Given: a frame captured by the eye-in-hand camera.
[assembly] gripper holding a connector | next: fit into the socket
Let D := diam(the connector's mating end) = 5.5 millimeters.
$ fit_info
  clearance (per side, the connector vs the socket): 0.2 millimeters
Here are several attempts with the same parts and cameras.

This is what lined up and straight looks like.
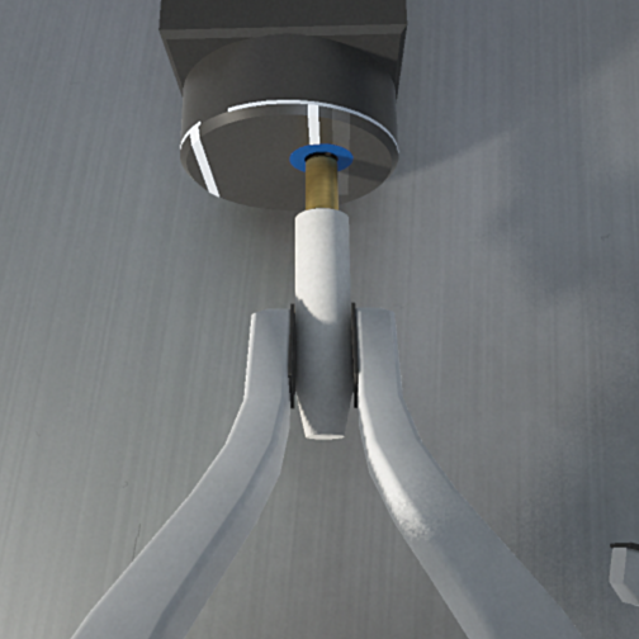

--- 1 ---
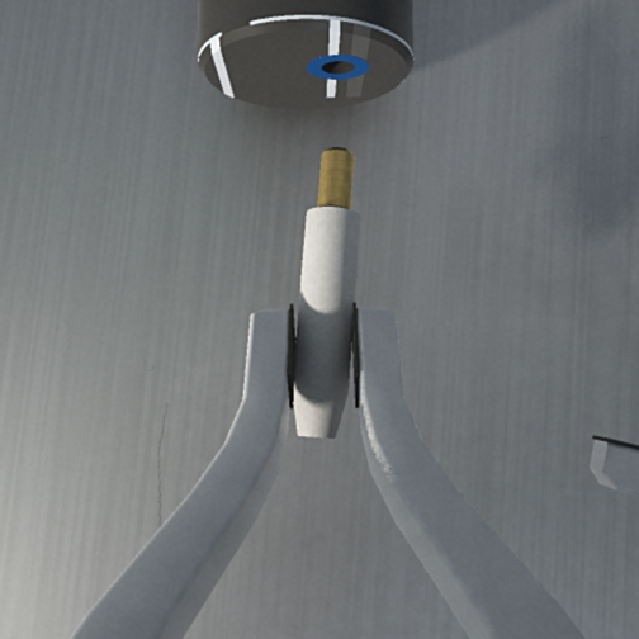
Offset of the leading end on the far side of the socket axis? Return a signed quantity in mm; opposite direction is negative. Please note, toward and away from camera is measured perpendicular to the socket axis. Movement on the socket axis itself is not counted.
-4

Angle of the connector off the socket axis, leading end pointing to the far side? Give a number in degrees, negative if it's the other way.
5

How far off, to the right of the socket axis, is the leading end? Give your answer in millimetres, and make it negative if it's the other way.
0

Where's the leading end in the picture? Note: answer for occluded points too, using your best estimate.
(338, 151)

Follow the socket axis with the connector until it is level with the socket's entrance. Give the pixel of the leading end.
(337, 58)

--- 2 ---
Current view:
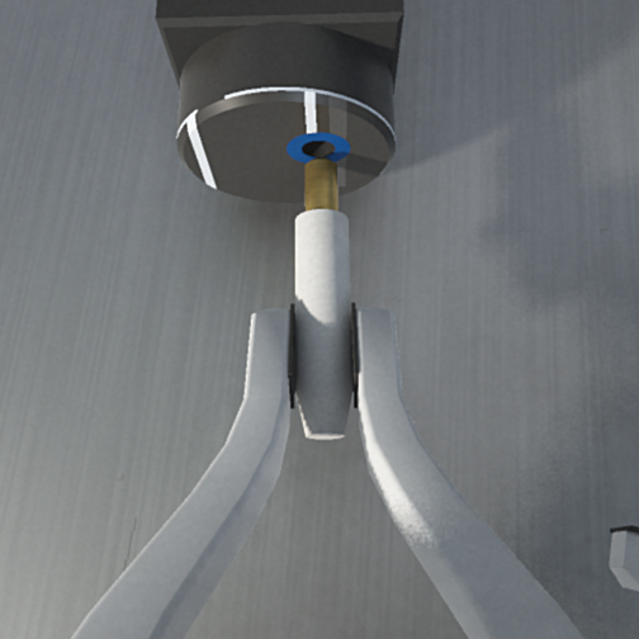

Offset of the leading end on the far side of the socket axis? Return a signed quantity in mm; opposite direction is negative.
2

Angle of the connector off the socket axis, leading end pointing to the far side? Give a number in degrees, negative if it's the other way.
1

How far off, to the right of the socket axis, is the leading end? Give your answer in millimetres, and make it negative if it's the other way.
0

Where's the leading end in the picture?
(320, 162)

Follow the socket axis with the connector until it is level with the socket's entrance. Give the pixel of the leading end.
(320, 154)

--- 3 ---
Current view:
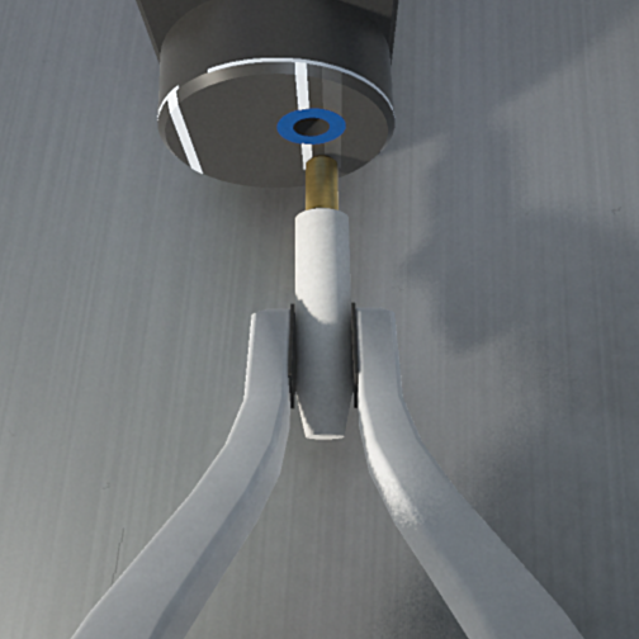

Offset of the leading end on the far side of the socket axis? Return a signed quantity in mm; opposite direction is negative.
11

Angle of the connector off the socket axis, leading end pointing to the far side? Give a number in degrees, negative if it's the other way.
0

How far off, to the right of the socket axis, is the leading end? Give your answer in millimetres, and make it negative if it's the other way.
1

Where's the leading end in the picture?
(321, 160)

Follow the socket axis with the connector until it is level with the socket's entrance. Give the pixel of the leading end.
(321, 159)

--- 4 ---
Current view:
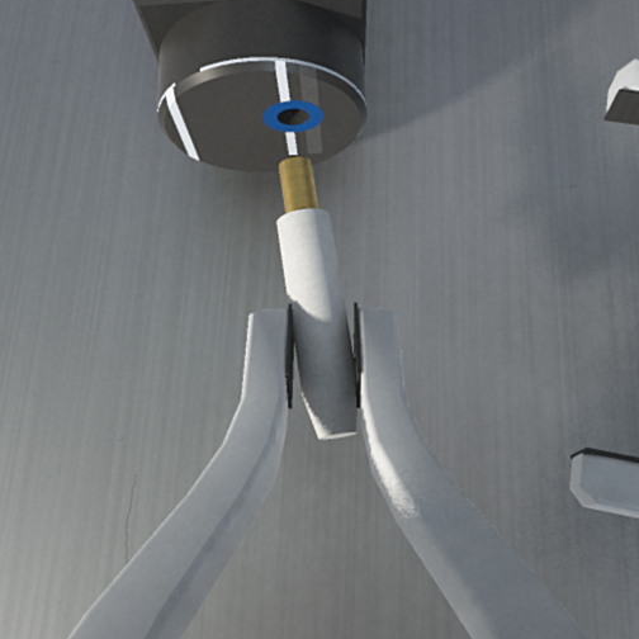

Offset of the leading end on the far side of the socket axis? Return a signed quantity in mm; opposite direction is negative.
-4

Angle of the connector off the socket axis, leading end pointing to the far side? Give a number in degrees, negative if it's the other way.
-1

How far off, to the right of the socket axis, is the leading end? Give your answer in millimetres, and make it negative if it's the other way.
0

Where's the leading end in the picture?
(294, 160)

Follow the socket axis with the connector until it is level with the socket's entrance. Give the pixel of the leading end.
(291, 106)

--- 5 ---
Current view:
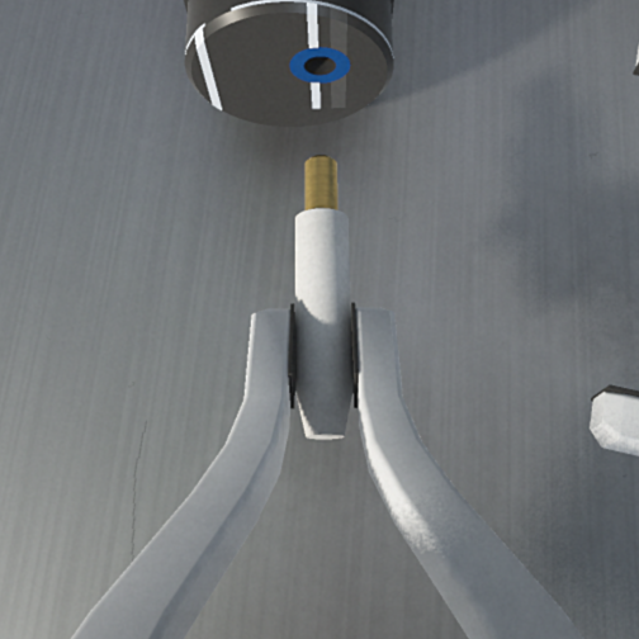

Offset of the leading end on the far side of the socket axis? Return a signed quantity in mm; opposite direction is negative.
0

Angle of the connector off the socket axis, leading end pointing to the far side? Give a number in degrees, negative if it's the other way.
0

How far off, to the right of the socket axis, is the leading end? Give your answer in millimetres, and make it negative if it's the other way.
0

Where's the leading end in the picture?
(320, 159)

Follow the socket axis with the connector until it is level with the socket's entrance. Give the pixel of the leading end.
(319, 66)

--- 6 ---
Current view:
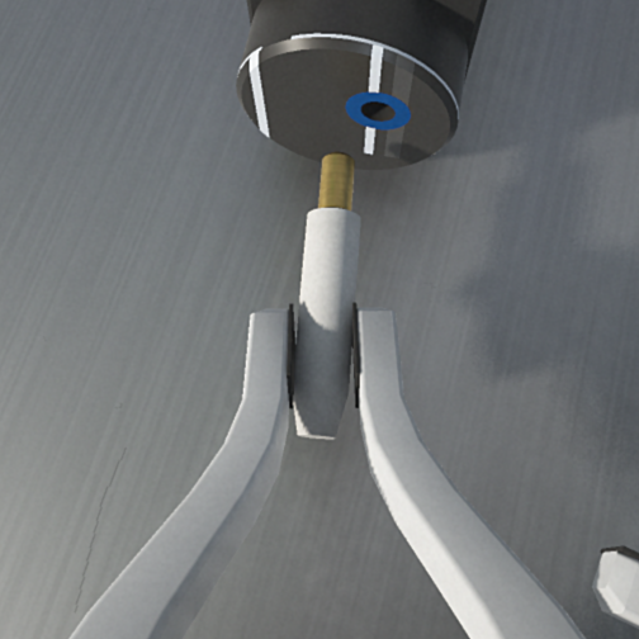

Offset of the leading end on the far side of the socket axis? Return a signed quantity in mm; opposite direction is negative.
5

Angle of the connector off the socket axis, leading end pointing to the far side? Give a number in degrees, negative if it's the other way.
-3

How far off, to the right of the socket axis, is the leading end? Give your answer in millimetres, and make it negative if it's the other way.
-5

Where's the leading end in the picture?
(339, 156)

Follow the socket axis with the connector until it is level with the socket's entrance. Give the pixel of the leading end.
(346, 123)

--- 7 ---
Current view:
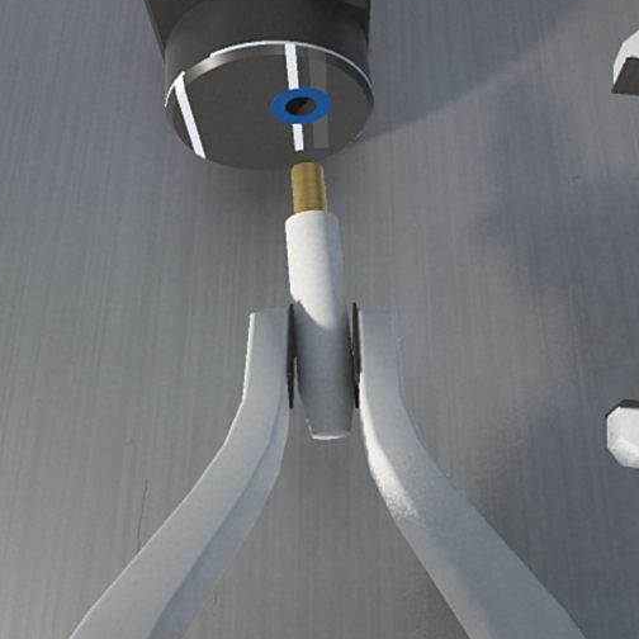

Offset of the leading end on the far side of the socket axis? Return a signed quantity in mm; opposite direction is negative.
0

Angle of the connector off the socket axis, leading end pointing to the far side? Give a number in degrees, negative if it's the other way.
0

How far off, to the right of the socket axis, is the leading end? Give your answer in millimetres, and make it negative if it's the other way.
0

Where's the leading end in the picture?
(306, 166)

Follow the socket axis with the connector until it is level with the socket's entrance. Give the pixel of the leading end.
(301, 106)
